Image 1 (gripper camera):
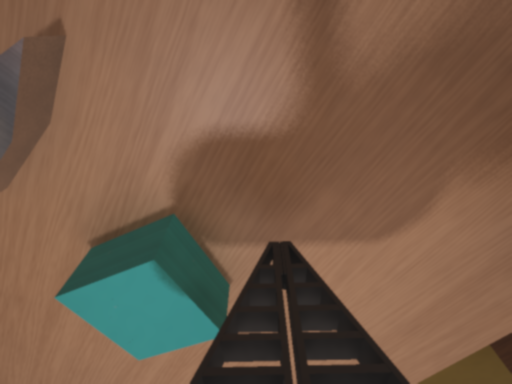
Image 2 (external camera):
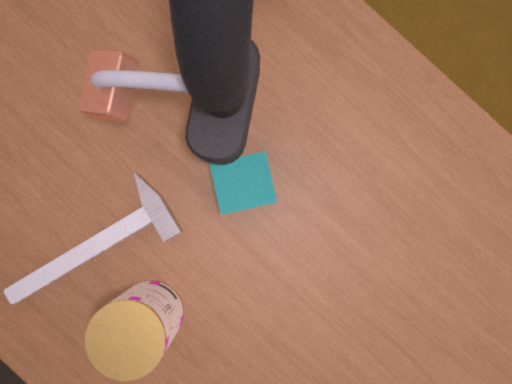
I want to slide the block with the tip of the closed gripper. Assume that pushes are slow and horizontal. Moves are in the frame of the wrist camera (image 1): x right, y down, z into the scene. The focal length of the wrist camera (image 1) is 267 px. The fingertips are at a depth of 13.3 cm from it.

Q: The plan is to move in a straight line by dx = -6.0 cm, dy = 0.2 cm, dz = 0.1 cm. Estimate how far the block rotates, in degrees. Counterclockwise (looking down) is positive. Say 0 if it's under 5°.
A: 26

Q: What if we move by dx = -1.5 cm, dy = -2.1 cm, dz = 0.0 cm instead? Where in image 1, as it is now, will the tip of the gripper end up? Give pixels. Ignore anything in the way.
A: (249, 207)

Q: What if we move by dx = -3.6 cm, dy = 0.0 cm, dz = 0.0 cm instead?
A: (208, 249)
